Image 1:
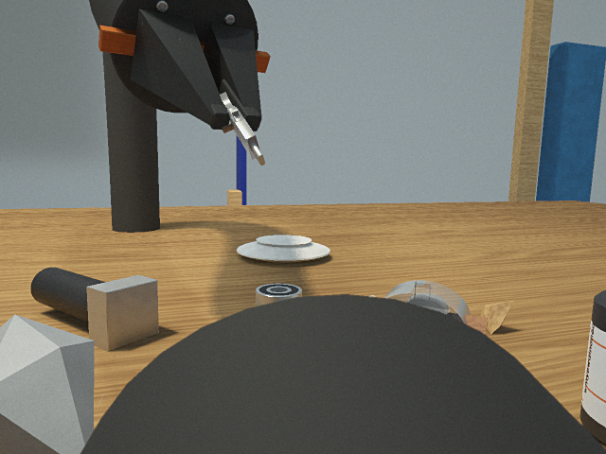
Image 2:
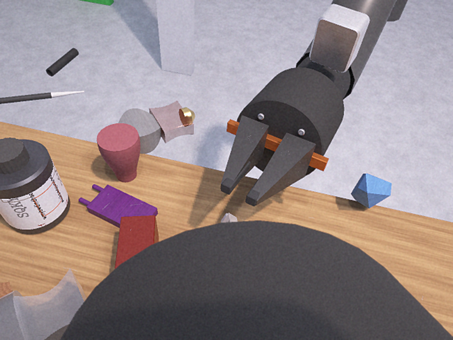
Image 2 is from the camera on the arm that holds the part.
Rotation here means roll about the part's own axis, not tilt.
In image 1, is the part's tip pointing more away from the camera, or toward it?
Toward

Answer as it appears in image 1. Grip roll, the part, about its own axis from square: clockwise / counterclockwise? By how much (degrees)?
31 degrees counterclockwise

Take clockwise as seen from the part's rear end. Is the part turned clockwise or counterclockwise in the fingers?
Clockwise
